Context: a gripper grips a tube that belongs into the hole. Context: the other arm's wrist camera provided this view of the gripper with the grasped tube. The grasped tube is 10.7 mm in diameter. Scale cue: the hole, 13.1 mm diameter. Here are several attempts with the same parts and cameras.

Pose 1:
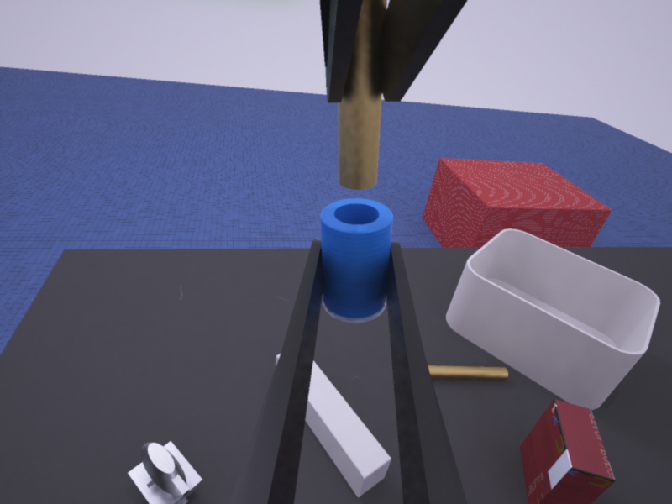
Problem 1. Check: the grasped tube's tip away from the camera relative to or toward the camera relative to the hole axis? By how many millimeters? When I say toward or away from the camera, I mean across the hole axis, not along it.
0.0 mm

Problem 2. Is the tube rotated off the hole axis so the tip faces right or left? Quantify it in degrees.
0°

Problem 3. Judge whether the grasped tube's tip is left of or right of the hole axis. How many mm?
0.0 mm

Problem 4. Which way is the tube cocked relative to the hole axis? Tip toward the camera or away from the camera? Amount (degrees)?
0°
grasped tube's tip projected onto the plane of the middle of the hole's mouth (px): [356, 213]
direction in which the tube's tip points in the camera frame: [0.00, 0.84, 0.55]

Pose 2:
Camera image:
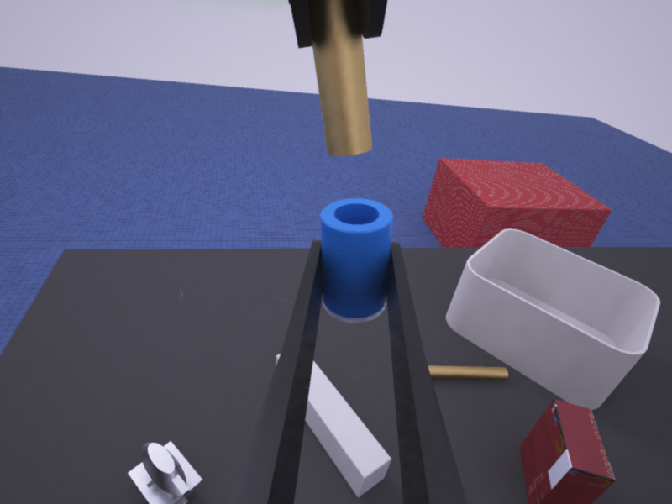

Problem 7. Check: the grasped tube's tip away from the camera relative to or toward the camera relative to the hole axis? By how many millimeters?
11.4 mm toward

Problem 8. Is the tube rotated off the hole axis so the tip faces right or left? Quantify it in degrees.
8° right

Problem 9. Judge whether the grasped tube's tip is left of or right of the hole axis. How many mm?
2.2 mm left

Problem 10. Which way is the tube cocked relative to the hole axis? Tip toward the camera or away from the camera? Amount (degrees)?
8° toward
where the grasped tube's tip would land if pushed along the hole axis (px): [348, 233]
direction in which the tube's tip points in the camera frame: [0.13, 0.90, 0.42]

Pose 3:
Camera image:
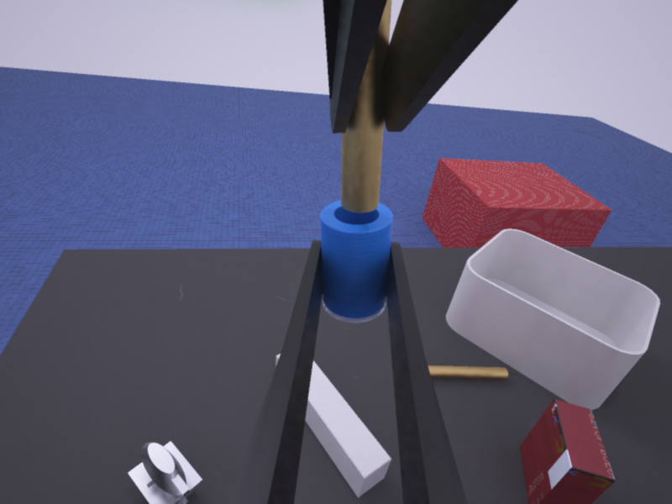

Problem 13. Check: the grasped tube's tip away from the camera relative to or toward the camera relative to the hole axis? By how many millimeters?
0.1 mm away

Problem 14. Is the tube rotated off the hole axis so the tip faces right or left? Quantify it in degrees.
0°

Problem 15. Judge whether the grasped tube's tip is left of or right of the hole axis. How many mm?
0.8 mm right

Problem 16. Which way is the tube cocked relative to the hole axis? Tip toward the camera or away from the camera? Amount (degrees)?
0°
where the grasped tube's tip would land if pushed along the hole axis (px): [359, 213]
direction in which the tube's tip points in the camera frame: [0.00, 0.84, 0.55]

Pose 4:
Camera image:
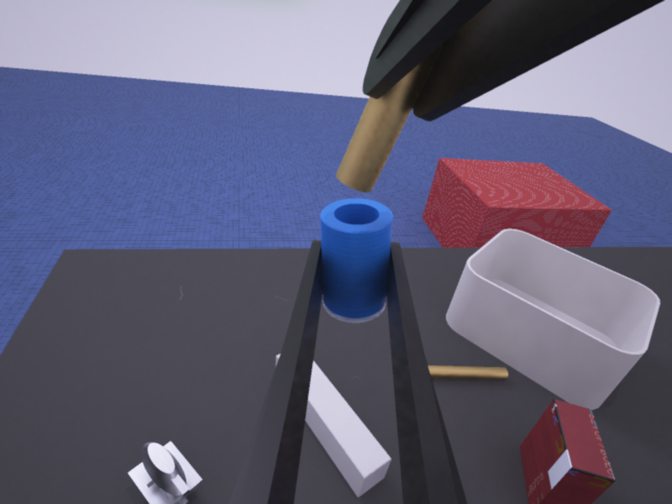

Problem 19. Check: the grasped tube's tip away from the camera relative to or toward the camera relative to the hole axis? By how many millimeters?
1.9 mm toward

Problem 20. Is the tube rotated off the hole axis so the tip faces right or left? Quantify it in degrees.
22° left

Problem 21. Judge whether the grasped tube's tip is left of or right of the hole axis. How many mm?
0.9 mm left

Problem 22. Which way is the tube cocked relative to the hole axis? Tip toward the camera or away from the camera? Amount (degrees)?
3° toward
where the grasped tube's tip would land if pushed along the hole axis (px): [353, 216]
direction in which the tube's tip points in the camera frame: [-0.38, 0.79, 0.48]

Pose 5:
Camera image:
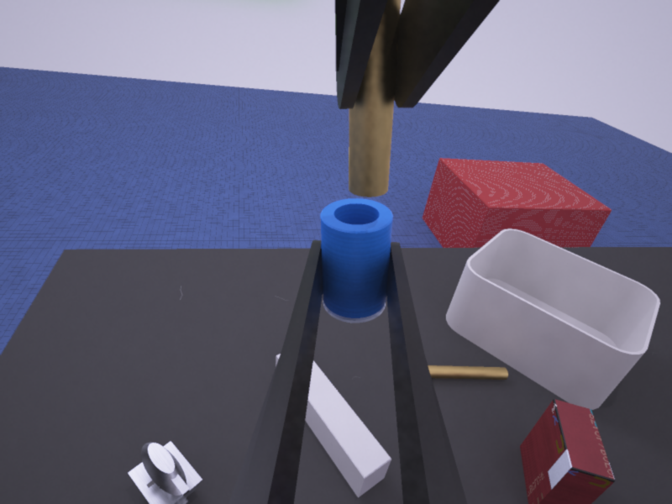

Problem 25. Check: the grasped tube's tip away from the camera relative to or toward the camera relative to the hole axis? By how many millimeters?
3.1 mm toward

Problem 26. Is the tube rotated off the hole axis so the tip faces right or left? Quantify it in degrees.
0°

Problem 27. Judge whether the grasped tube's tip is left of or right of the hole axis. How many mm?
3.0 mm right

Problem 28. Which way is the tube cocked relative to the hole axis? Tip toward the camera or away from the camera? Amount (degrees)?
0°
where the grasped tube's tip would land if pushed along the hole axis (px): [366, 219]
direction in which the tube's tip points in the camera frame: [0.01, 0.84, 0.55]

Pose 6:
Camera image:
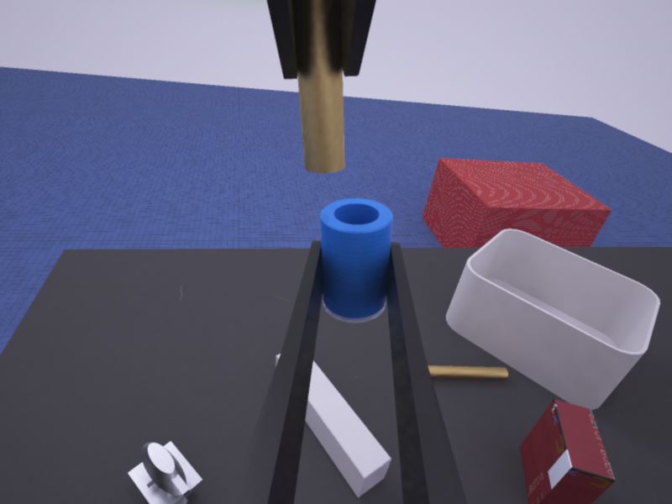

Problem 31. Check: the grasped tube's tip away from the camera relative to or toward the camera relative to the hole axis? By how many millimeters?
2.2 mm toward

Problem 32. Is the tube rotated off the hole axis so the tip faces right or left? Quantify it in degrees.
2° right

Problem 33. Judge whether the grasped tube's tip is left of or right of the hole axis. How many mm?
8.9 mm left

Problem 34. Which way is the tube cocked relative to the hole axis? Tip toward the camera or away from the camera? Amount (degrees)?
3° toward
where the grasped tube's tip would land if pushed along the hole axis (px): [325, 217]
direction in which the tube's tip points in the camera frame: [0.03, 0.86, 0.50]

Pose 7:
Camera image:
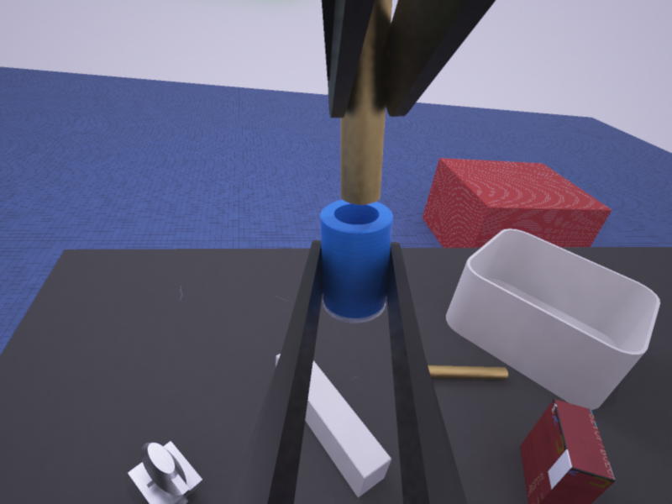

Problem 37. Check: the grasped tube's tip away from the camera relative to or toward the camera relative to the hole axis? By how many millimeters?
4.4 mm toward

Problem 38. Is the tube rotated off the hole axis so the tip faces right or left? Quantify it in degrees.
0°

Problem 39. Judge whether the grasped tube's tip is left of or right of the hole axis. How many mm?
0.9 mm right

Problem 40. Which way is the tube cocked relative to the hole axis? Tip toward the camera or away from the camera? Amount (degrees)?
0°
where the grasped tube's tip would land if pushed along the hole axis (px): [359, 221]
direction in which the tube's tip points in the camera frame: [0.00, 0.84, 0.55]

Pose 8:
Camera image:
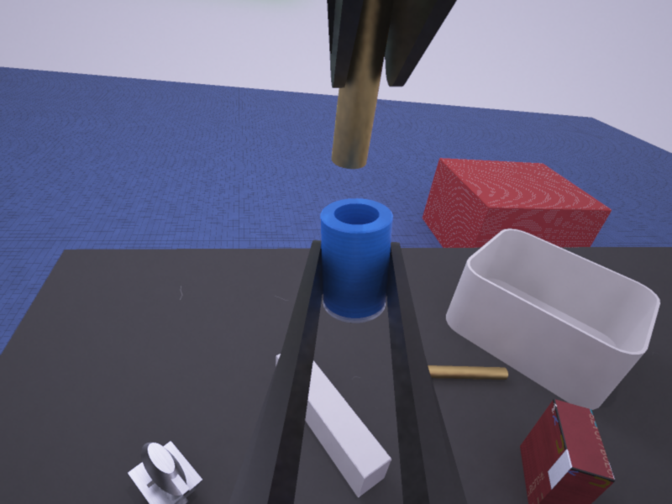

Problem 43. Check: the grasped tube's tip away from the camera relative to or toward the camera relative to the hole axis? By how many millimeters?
12.7 mm away

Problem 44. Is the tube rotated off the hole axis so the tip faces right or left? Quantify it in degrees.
7° left

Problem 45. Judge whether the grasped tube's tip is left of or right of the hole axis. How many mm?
2.6 mm left

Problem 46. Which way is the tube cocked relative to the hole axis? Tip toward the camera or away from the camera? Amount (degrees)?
6° away
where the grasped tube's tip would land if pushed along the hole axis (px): [348, 194]
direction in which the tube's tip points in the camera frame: [-0.11, 0.76, 0.64]
